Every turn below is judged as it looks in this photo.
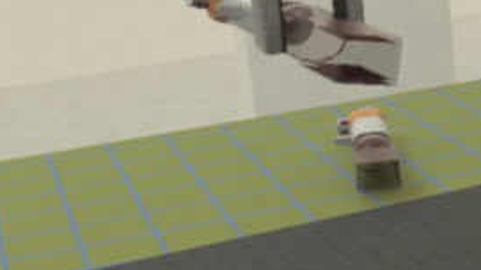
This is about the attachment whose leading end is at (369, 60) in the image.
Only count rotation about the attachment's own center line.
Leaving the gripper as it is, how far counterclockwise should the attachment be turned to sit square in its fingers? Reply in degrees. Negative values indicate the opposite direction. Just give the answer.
+13
